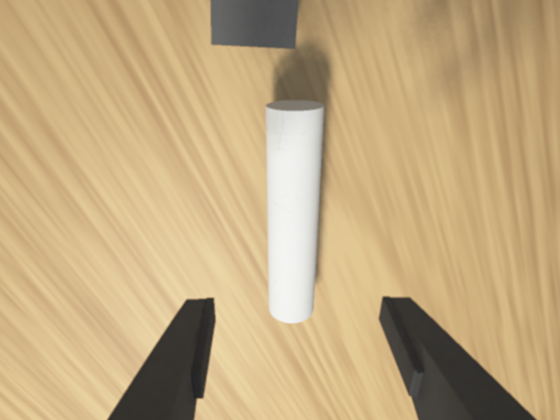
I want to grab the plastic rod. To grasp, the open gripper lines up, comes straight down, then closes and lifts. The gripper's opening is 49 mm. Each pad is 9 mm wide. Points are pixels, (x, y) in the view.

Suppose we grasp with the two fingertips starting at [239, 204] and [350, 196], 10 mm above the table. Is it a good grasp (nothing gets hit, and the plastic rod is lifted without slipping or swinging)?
Yes.
